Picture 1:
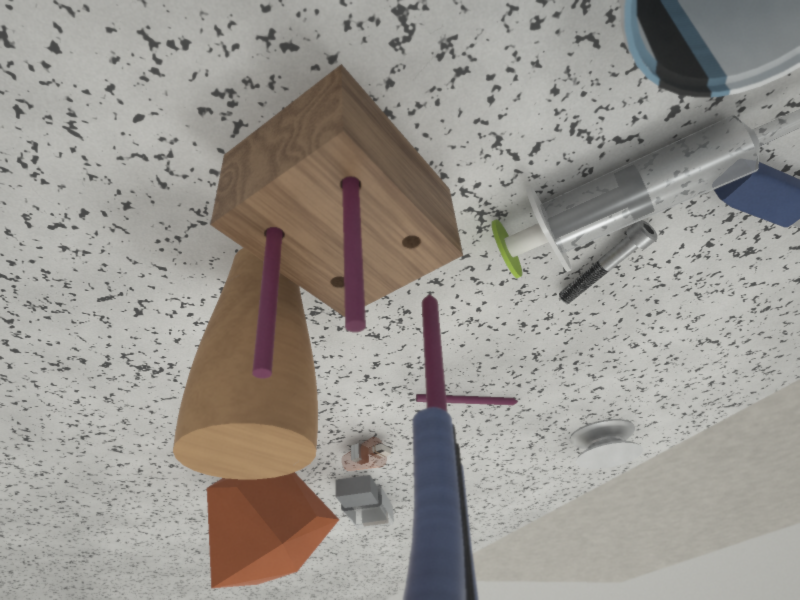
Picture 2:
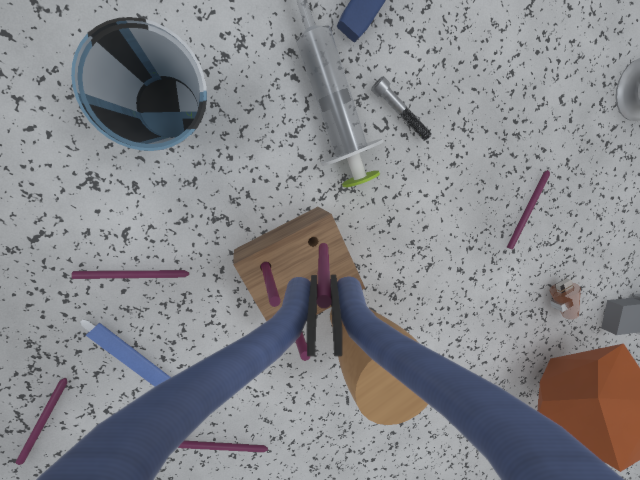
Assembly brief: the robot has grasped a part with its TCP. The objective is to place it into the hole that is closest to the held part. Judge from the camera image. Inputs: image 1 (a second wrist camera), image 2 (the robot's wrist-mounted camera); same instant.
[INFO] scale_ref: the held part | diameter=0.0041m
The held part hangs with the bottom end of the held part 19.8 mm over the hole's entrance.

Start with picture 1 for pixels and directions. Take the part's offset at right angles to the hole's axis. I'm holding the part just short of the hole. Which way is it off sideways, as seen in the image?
Right.
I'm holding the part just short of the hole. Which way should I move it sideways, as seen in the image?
Left.
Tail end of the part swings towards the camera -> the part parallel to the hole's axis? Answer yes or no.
No
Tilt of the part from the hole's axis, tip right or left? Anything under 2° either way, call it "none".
Right
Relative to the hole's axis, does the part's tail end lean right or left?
Left
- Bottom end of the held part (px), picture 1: (429, 296)
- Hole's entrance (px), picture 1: (411, 242)
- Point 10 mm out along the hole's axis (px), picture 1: (414, 269)
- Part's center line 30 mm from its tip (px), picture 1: (435, 384)
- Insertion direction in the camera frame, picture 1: [-0.08, -0.78, 0.62]
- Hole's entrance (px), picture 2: (313, 241)
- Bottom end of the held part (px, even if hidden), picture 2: (323, 245)
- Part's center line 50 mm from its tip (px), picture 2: (323, 293)
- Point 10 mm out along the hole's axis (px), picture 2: (317, 246)
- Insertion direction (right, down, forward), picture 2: [-0.22, -0.22, 0.95]
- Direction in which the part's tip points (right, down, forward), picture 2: [0.02, -0.26, 0.97]
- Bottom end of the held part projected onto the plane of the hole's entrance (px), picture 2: (313, 236)
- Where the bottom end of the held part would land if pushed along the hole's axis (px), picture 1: (421, 241)
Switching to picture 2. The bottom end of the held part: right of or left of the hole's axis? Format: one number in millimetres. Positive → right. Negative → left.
0
